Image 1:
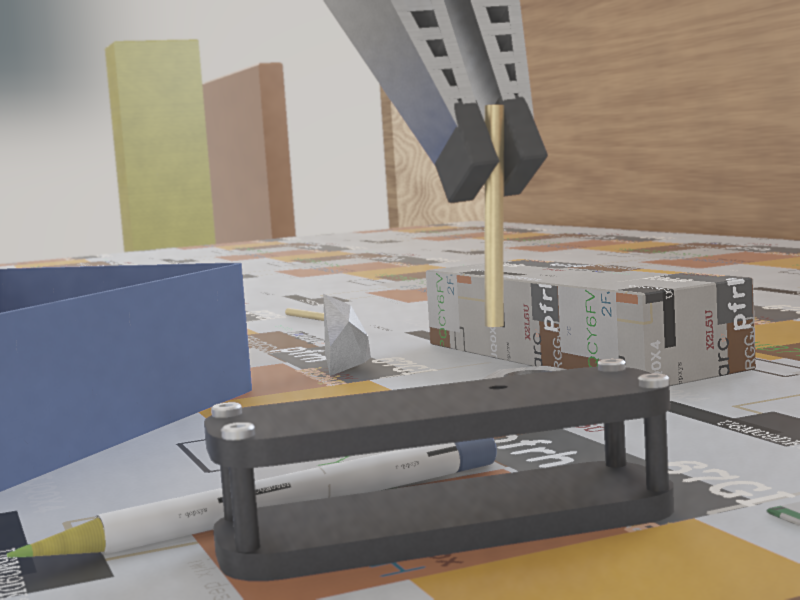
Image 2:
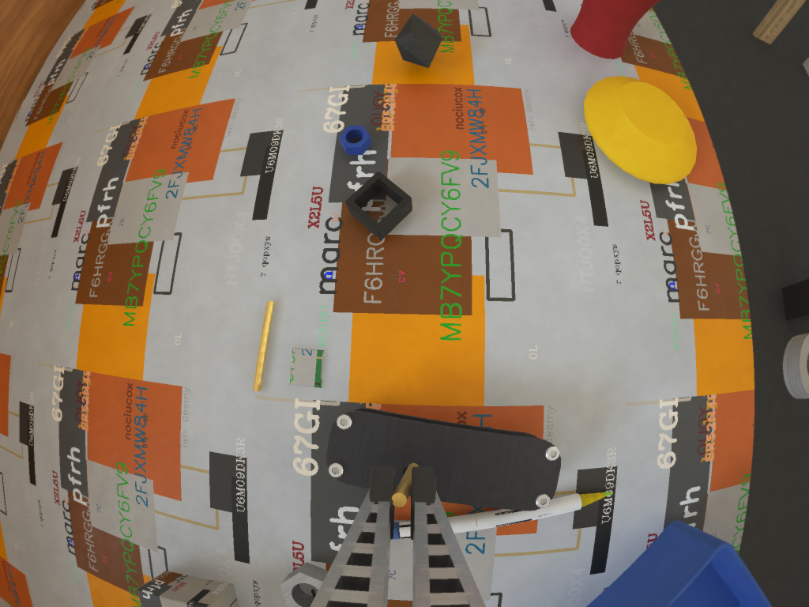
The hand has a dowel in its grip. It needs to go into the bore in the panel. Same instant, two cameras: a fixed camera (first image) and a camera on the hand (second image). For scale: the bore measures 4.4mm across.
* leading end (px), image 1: [493, 325]
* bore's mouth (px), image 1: [498, 387]
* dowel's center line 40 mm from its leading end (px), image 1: [494, 142]
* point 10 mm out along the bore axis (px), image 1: [495, 343]
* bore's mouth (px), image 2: [407, 471]
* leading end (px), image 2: [413, 468]
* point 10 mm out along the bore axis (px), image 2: [406, 477]
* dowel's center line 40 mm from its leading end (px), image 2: [402, 493]
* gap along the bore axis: 15 mm
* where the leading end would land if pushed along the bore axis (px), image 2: [414, 460]
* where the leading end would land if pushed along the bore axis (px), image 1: [497, 392]
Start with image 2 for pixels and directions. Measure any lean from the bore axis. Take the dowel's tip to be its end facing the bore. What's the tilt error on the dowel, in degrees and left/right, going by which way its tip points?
3.1° right
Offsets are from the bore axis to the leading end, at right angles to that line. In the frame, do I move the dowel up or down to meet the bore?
down
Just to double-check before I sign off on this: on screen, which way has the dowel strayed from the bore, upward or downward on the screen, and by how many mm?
Upward, 5 mm
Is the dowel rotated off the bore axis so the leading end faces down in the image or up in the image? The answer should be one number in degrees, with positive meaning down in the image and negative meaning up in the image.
+1.1
